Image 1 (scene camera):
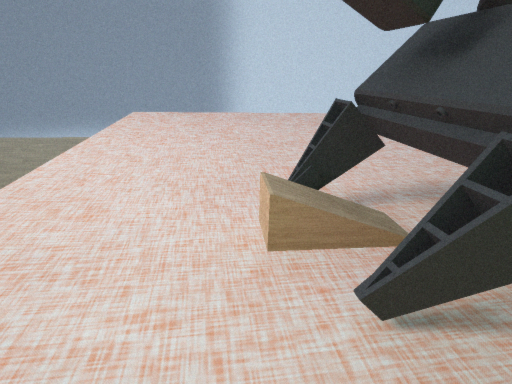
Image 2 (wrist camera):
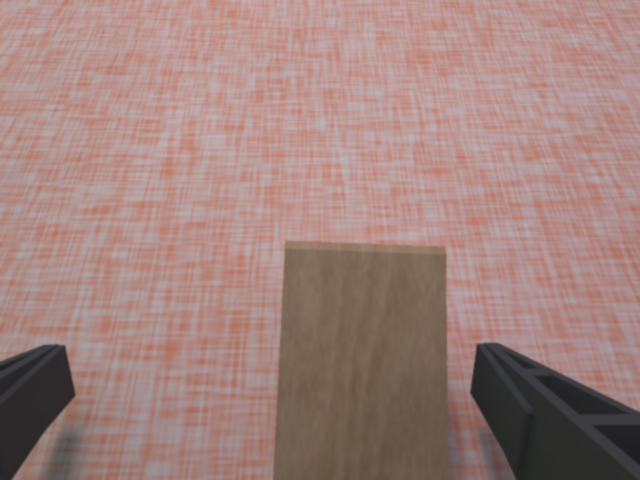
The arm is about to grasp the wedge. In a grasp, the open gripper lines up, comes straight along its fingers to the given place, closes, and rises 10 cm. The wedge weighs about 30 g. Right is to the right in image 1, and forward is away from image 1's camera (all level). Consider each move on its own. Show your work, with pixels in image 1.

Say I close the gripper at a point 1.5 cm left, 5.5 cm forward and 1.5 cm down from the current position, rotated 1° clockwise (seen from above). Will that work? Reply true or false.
Open fingertips: [266, 188] and [296, 252]
Their height above the table: -0.4 cm
Way in: a finger hits the wedge at [355, 218].
Answer: false

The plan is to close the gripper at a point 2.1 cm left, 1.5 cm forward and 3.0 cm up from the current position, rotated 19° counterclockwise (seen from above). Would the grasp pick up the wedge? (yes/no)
Open fingertips: [236, 146] and [344, 199]
Their height above the table: 4.0 cm
Way in: clear.
Between the pads: nothing. They close 0.6 cm short of it.
Answer: no

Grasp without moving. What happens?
Open fingertips: [291, 197] and [363, 300]
Their height above the table: 1.0 cm
Way in: clear.
The fingers overlap it by 1.7 cm from their tips.
Width at the pads: 3.5 cm
Once gripped, the pads press on it head-on.
Weight: about 30 g
Center of mass: [315, 215]
The pads can hold that.
Answer: It's held firmly, and lifts cleanly.

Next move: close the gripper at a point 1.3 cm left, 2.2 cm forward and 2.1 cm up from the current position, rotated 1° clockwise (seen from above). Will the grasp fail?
Open fingertips: [273, 156] and [319, 218]
Their height above the table: 3.2 cm
Way in: clear.
Between the pads: nothing. They close 0.2 cm short of it.
Answer: Yes.
